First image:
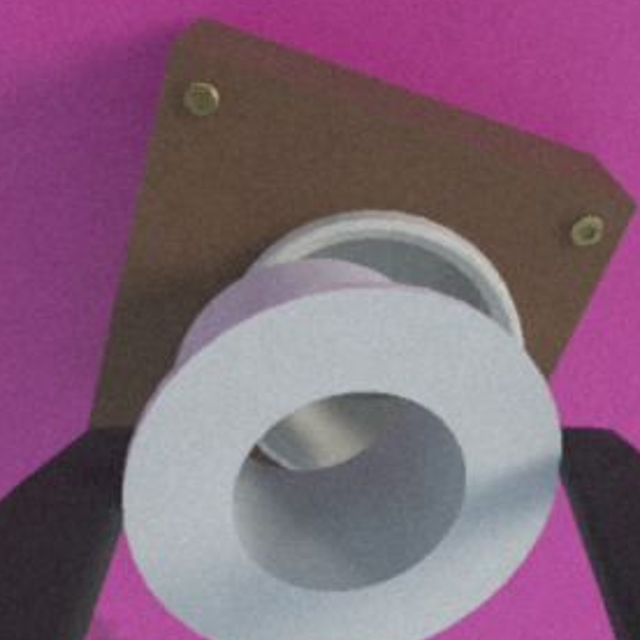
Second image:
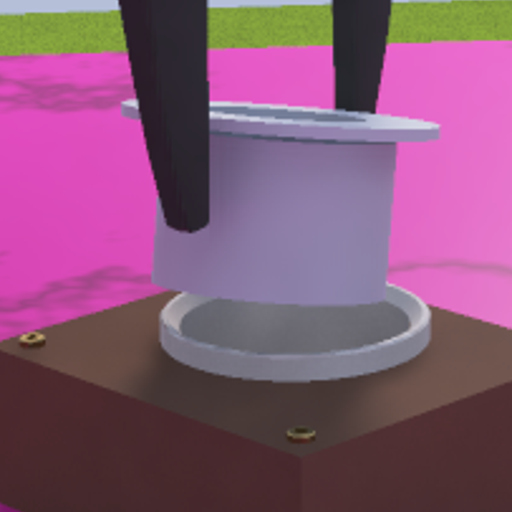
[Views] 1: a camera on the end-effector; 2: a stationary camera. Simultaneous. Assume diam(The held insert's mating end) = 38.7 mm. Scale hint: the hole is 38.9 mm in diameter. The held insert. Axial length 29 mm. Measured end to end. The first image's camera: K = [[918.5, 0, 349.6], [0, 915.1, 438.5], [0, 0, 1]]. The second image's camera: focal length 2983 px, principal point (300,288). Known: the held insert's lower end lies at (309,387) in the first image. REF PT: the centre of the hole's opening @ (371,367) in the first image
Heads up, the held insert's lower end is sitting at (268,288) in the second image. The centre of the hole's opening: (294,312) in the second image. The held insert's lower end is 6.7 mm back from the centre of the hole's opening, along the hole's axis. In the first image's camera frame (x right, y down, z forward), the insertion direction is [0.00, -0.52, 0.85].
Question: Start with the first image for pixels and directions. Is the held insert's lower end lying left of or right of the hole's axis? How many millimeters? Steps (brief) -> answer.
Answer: Leading end at (309,387), hole at (371,367)
Gap along the axis ≈ 6.7 mm
Pushed straight in, it lands at (311,366)
Its miss has a component of 60.5 px left
Scale that way ≈ 6.68 px/mm
Offset = 60.5 / 6.68 = 9.1 mm
=> 9.1 mm left
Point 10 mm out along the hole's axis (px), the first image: (373,399)
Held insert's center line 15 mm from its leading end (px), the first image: (329,439)
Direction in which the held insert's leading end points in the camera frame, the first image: [-0.21, -0.50, 0.84]
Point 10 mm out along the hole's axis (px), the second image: (294,254)
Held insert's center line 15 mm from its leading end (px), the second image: (275,197)
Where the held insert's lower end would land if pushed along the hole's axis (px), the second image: (269,327)
